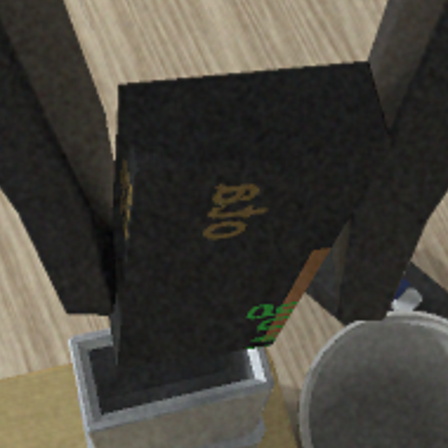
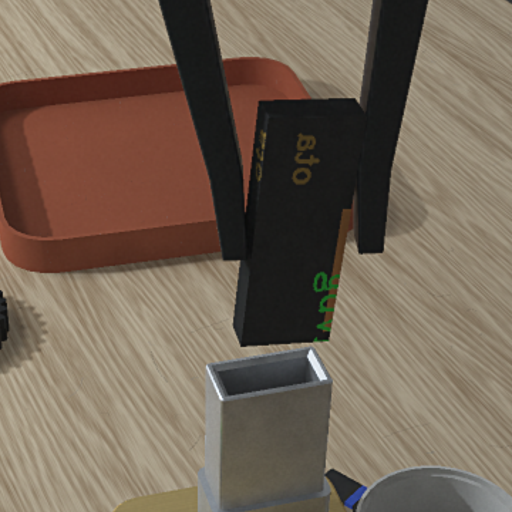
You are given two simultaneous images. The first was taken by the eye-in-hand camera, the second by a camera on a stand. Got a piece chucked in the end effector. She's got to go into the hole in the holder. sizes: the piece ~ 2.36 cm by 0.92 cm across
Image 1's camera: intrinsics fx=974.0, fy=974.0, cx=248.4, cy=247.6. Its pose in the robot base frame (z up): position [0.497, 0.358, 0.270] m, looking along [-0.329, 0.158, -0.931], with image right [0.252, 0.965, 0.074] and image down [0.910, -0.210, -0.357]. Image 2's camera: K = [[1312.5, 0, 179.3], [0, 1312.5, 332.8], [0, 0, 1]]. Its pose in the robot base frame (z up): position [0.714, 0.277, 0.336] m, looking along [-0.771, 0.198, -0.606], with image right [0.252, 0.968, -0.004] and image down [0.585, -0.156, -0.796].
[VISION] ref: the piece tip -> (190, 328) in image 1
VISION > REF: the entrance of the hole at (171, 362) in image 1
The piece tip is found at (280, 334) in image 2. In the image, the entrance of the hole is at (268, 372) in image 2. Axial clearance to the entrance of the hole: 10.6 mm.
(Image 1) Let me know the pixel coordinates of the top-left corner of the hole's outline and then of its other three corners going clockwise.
(87, 348), (239, 313), (255, 376), (100, 413)

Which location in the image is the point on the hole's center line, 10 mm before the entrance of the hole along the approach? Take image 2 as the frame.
(270, 342)

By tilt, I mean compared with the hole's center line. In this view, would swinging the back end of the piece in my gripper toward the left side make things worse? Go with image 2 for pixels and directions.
No

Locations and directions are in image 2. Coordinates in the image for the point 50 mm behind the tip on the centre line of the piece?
(304, 165)

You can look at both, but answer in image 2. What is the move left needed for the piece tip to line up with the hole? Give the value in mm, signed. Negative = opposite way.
2.5

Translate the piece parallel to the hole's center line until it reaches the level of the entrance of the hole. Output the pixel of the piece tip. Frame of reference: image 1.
(189, 347)

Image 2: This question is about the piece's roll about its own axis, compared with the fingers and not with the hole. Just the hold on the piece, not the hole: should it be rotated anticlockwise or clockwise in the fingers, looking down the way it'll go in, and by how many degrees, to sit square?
Clockwise, 12.4°

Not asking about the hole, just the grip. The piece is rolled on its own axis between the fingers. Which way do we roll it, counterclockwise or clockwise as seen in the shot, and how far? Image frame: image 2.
Clockwise, 12.4°

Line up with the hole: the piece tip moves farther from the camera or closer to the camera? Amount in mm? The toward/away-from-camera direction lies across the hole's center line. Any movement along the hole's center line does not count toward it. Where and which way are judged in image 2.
closer, 2.8 mm

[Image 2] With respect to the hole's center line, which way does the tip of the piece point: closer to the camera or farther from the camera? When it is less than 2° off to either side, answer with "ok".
ok

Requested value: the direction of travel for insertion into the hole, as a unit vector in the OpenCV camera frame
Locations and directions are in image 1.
[-0.07, 0.36, 0.93]

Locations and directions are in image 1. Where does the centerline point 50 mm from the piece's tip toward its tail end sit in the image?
(234, 186)

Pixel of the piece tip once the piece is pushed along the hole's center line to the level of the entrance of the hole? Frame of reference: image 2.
(278, 366)

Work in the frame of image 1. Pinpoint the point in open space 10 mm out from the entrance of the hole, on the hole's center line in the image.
(171, 345)

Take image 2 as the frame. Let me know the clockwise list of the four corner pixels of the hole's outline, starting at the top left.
(217, 367), (307, 352), (320, 376), (228, 392)

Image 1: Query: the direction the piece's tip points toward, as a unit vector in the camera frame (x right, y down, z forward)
[-0.15, 0.37, 0.92]

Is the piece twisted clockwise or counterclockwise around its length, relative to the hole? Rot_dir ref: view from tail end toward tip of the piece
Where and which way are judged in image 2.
clockwise

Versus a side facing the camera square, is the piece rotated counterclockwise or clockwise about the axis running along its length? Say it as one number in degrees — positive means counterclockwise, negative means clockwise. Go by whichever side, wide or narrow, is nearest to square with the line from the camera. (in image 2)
19.6
